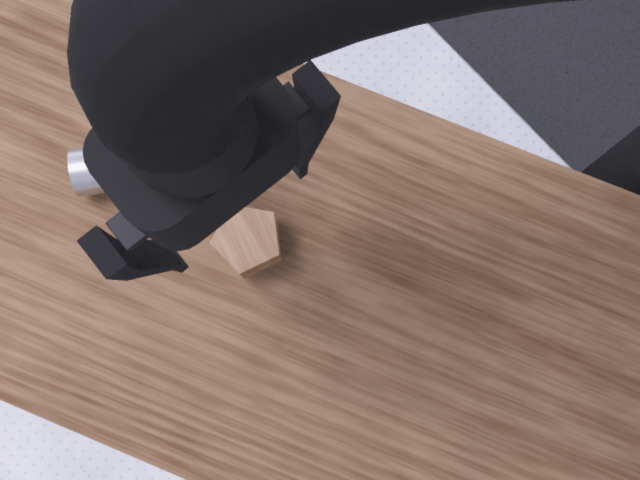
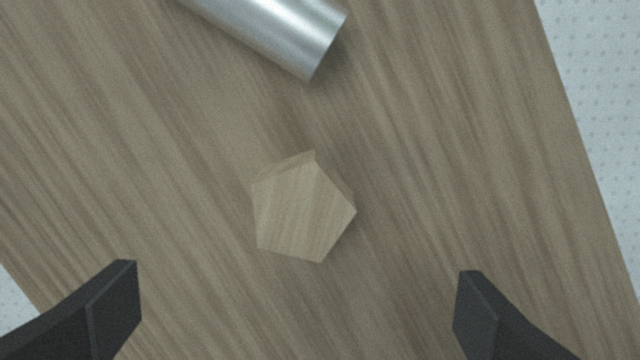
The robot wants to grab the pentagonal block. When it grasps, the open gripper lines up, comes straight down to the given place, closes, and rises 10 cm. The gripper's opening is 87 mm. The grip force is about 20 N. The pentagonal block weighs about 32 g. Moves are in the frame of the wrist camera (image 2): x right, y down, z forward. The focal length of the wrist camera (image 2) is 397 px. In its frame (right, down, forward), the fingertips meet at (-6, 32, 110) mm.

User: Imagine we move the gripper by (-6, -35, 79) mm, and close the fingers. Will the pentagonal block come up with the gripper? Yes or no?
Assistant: Yes

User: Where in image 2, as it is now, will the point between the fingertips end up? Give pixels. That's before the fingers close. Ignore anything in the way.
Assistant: (295, 172)

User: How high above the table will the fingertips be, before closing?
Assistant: 22 mm

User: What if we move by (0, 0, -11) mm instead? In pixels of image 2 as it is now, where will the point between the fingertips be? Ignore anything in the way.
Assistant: (295, 307)

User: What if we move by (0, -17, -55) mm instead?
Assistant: (275, 289)

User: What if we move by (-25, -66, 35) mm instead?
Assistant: (234, 86)

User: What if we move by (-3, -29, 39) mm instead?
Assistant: (295, 187)
